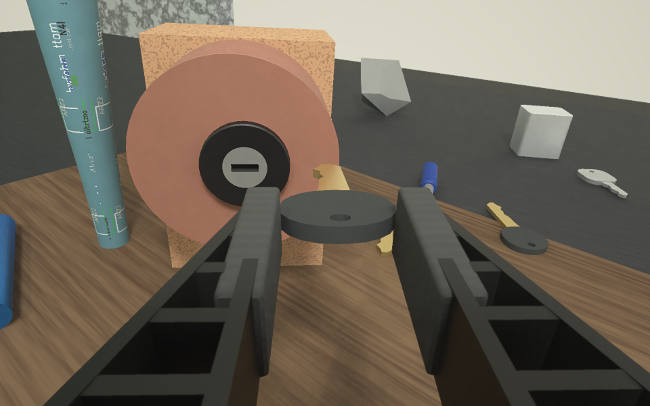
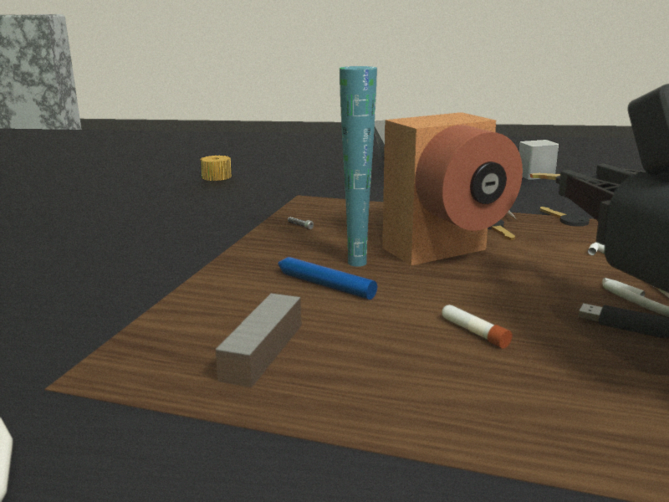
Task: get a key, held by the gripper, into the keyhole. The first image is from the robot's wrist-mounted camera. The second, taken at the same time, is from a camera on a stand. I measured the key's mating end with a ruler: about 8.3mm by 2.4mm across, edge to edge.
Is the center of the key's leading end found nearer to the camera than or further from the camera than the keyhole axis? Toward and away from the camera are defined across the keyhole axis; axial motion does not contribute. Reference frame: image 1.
Nearer

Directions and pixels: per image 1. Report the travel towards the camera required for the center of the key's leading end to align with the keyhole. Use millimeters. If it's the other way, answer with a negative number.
-4.7

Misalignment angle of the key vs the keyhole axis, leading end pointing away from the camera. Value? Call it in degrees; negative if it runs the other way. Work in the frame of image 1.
10

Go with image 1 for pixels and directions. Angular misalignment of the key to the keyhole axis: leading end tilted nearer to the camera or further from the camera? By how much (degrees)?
Further, 10°

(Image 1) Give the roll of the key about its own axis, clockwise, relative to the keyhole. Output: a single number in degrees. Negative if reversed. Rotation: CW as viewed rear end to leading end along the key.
-2

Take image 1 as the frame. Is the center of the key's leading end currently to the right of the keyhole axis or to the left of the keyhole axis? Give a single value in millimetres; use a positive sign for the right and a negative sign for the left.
24.8
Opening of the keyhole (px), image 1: (244, 167)
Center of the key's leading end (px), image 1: (325, 168)
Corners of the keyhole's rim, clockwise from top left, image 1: (230, 163), (258, 164), (258, 172), (231, 171)
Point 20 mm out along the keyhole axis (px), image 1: (240, 196)
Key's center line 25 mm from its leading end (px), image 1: (331, 191)
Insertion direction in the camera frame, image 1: [-0.10, -0.47, 0.88]
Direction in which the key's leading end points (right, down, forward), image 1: [-0.06, -0.31, 0.95]
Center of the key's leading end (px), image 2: (531, 175)
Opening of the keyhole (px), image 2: (490, 183)
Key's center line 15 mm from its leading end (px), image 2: (546, 176)
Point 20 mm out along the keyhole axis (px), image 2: (510, 190)
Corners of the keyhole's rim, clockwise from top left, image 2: (485, 182), (495, 180), (495, 184), (485, 186)
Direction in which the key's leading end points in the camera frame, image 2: [-0.40, -0.15, 0.90]
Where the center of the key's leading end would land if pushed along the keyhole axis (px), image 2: (518, 171)
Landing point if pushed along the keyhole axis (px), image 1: (321, 152)
